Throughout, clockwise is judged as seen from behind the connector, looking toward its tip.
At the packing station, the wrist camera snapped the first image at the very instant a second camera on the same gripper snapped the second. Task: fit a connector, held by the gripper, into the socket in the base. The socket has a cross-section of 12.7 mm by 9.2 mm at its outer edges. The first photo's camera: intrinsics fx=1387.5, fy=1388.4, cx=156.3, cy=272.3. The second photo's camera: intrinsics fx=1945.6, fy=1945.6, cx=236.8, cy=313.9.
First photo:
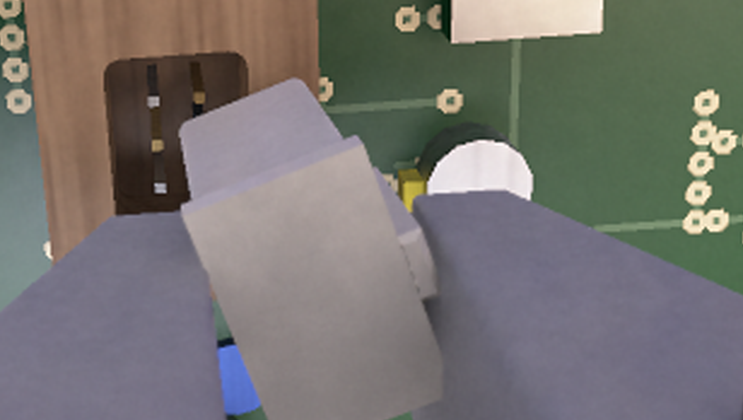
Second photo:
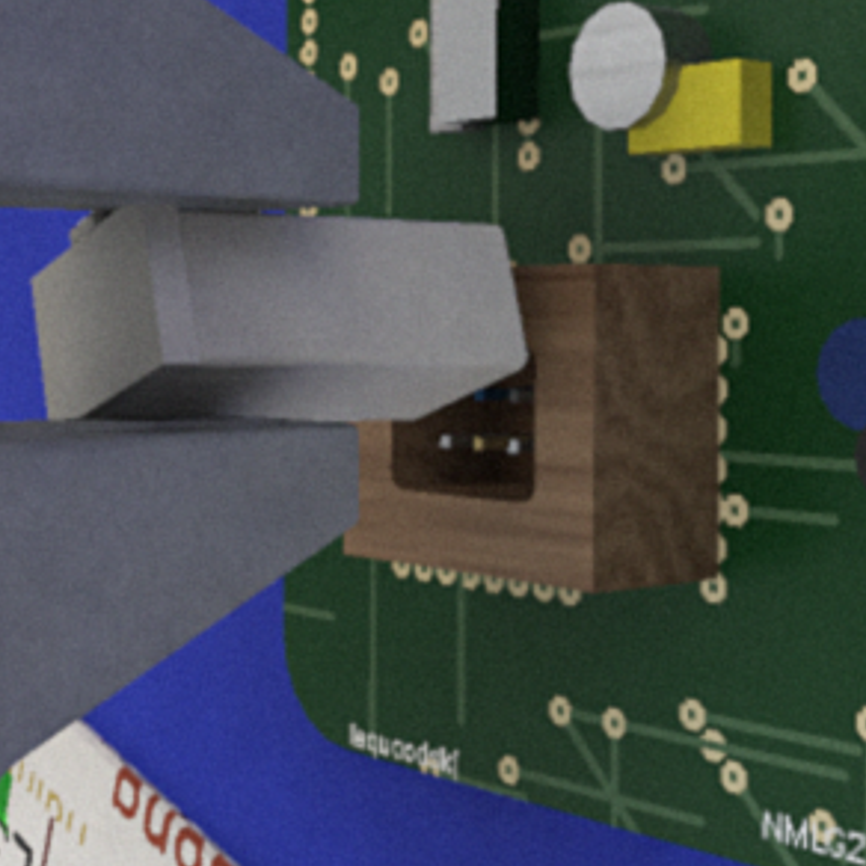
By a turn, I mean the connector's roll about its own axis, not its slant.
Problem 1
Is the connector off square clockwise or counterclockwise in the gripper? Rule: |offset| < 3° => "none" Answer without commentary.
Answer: counterclockwise
